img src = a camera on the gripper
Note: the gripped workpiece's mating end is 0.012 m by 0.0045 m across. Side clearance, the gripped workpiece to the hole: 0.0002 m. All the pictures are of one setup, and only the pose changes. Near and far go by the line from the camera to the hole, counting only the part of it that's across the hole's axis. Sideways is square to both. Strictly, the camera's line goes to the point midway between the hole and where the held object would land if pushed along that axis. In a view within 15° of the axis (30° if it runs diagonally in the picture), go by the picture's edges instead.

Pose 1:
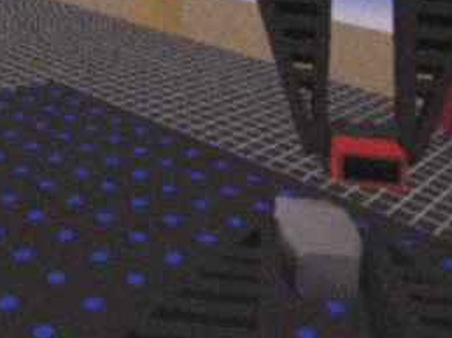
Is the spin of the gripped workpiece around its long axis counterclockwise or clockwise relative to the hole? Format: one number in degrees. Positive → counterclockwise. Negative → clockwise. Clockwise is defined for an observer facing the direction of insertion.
0
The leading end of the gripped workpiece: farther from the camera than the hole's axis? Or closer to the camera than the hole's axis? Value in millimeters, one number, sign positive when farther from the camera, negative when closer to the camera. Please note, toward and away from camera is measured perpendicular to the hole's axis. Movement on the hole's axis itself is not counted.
3
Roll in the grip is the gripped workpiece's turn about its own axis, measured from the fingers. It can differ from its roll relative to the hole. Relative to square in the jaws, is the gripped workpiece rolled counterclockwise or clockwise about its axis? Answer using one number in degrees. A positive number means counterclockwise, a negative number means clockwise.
0

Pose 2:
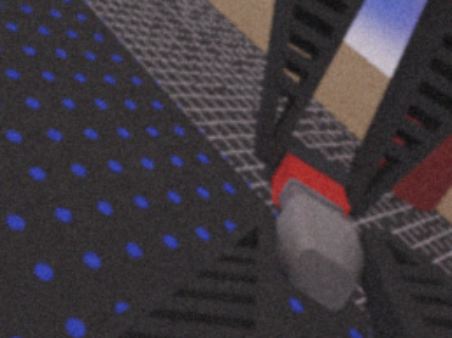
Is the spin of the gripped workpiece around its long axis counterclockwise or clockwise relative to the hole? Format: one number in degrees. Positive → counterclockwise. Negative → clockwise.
0
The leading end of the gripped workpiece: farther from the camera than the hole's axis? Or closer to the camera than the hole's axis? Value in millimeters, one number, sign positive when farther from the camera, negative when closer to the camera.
0
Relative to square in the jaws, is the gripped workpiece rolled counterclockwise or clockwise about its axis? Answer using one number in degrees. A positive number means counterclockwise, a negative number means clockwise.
-27

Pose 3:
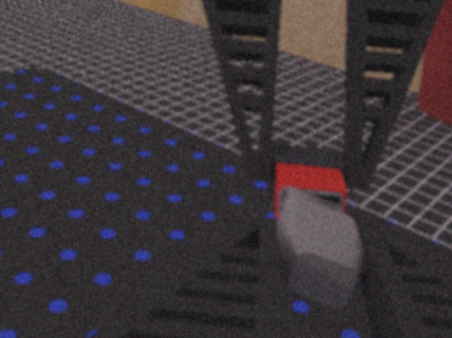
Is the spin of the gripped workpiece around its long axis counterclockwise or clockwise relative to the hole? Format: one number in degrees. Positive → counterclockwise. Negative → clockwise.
-15
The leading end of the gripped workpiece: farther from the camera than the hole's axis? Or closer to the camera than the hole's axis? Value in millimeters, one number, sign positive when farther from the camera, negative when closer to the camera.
0
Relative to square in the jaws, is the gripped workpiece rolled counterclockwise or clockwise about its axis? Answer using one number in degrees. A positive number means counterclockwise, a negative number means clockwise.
-15

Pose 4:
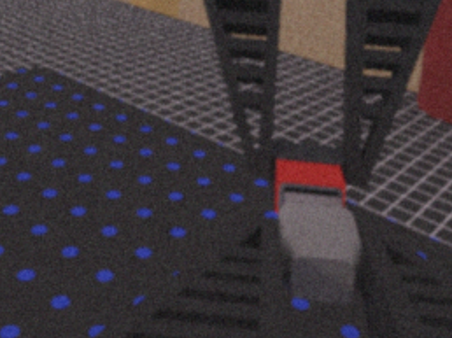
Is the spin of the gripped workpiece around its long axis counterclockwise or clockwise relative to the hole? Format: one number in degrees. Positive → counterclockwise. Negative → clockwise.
0
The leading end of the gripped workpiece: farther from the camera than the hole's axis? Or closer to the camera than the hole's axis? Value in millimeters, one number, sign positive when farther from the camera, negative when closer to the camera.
0
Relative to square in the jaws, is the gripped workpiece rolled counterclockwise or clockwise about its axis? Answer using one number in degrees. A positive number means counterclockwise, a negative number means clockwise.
0

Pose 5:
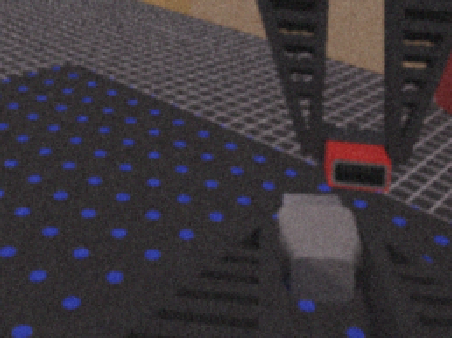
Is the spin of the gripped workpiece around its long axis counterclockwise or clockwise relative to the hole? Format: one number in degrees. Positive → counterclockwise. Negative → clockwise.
4
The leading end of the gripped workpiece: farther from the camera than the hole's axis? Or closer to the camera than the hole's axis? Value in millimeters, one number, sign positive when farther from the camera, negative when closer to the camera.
-5
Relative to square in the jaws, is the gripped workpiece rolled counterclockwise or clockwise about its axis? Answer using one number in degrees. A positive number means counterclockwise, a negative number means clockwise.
4

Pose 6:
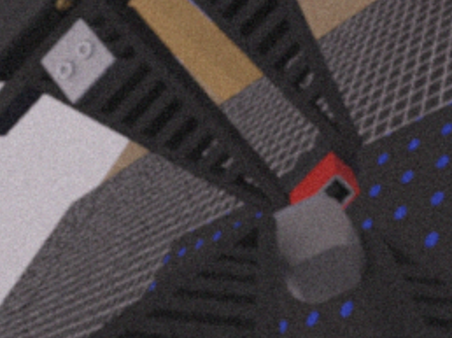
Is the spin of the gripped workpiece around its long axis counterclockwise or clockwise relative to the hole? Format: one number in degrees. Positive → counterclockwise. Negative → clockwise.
-23
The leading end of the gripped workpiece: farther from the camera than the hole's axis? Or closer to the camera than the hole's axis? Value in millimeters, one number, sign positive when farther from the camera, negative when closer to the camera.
-3
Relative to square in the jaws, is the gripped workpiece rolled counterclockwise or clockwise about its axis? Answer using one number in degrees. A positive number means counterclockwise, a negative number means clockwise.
29

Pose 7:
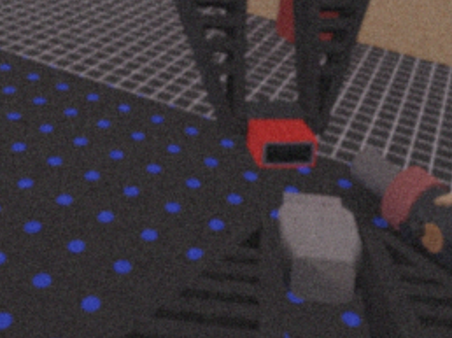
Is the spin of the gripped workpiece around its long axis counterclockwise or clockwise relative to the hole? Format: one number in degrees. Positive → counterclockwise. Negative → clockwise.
0
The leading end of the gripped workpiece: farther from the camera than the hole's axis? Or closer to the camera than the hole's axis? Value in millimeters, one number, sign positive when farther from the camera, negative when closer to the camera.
-3
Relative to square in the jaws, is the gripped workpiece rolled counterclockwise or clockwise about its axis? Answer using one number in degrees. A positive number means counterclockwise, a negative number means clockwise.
0

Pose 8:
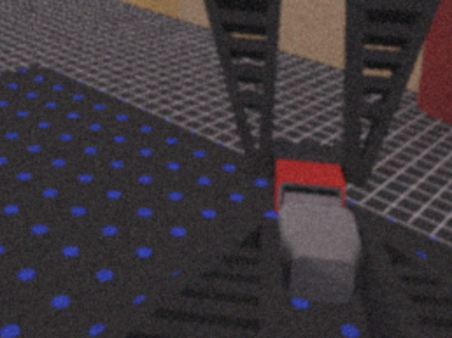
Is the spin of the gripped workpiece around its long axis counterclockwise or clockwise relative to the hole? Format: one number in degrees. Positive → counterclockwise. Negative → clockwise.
0
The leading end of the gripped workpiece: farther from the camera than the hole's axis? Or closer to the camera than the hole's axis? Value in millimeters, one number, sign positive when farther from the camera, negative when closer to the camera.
0
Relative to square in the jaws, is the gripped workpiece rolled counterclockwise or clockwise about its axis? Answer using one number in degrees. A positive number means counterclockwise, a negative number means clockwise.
0
